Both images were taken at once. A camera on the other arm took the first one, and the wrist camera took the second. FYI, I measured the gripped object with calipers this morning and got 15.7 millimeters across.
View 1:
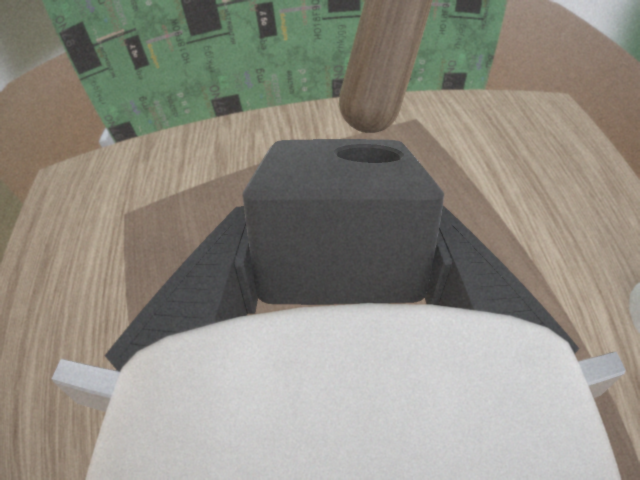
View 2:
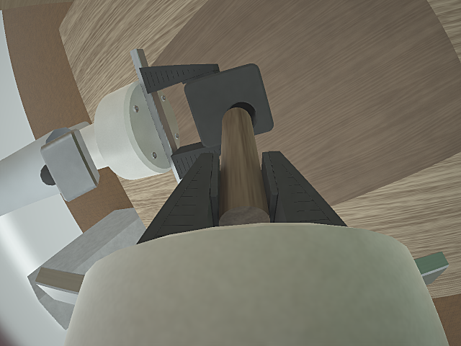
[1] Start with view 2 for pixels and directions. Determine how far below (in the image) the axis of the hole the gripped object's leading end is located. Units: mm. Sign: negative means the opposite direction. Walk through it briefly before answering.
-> Leading end at (236, 116), hole at (241, 116)
Gap along the axis ≈ 6.6 mm
Pushed straight in, it lands at (236, 114)
Its miss has a component of 2.5 px toward the top of the picture
Scale that way ≈ 1.65 px/mm
Offset = 2.5 / 1.65 = 1.5 mm
Answer: -1.5

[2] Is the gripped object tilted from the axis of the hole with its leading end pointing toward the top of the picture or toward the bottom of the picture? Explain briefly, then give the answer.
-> Leading end at (236, 116)
50 mm back along its center line: (240, 168)
If it were straight, that would be at (235, 140)
The difference has a component of 29.9 px toward the bottom of the picture
At about 2.49 px/mm, that's 29.9 / 2.49 = 12.0 mm
Its rear end leans asin(12.0 / 50) = 14° that way, so its leading end points toward the top of the picture
Answer: up

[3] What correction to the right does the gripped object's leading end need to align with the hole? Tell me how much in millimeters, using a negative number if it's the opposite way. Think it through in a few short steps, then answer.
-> Leading end at (236, 116), hole at (241, 116)
Gap along the axis ≈ 6.6 mm
Pushed straight in, it lands at (236, 114)
Its miss has a component of 5.5 px to the left
Scale that way ≈ 1.69 px/mm
Offset = 5.5 / 1.69 = 3.3 mm
Answer: 3.3
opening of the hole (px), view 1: (368, 152)
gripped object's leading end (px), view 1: (361, 130)
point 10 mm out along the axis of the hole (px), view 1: (370, 116)
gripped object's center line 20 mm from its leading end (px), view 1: (382, 57)
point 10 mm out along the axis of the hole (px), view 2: (242, 119)
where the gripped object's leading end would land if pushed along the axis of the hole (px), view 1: (361, 155)

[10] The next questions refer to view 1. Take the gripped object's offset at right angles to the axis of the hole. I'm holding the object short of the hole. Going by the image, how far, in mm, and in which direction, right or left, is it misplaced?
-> 2.1 mm, left

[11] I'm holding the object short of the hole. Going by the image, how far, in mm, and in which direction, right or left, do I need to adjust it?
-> 2.1 mm, right
